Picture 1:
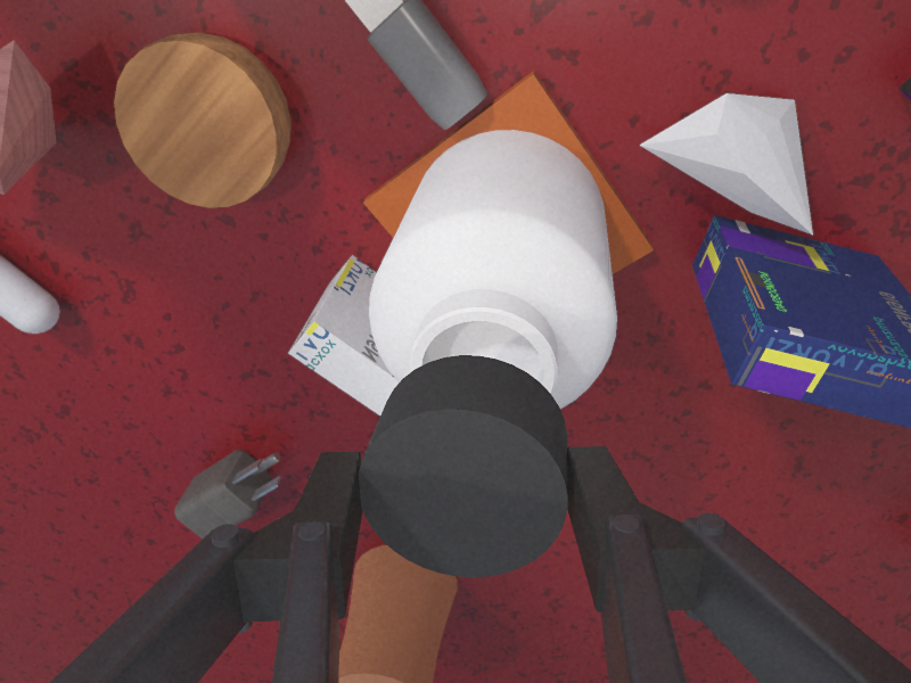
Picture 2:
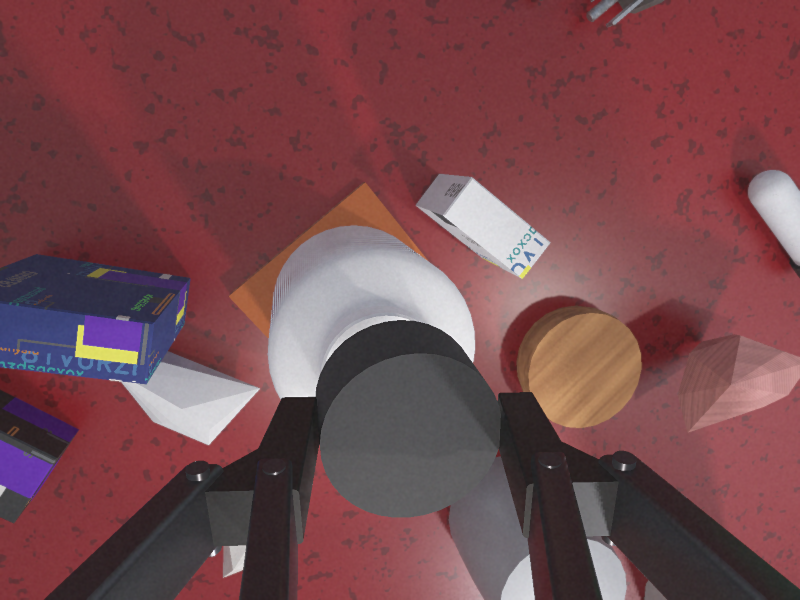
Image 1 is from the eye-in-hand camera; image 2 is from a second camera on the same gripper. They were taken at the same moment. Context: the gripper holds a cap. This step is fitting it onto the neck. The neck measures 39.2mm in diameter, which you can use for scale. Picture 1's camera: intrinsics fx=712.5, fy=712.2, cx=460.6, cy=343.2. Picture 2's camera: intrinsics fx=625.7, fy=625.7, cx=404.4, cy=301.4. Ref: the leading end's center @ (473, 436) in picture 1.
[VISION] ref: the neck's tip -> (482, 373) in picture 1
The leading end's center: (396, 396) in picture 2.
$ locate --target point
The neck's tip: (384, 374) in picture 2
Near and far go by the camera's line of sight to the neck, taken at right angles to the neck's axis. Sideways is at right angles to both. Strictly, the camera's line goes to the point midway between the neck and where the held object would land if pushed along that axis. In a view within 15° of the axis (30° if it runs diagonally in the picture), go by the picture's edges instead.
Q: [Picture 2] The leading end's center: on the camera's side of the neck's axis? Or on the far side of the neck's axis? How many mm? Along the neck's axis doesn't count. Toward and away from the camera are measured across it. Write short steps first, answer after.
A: Picture 2: leading end at (396, 396), neck at (384, 374)
Picture 1: leading end at (473, 436), neck at (482, 373)
Let g be the gap along the axis, d the offset away from picture 2's camera, and s the offset to the right in picture 2
s ≈ 0.6 mm
In picture 2 it looks 6.6 mm out along the axis: 0.36 g + 0.93 d = 6.6
In picture 1 it looks 15.2 mm out along the axis: 0.58 g - 0.71 d + 0.39 s = 15.2
Solving: g = 23.4 mm, d = -2.0 mm
Final answer: Camera's side, 2.0 mm
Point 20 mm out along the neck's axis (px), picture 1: (474, 421)
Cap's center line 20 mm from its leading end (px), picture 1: (462, 490)
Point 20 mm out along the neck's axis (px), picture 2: (395, 398)
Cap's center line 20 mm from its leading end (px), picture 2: (411, 433)
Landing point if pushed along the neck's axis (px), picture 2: (384, 368)
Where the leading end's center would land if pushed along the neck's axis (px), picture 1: (482, 379)
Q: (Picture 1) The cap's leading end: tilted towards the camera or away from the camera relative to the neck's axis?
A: Away
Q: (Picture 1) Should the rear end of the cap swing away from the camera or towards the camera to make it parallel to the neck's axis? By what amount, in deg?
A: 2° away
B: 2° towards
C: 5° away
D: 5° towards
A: C
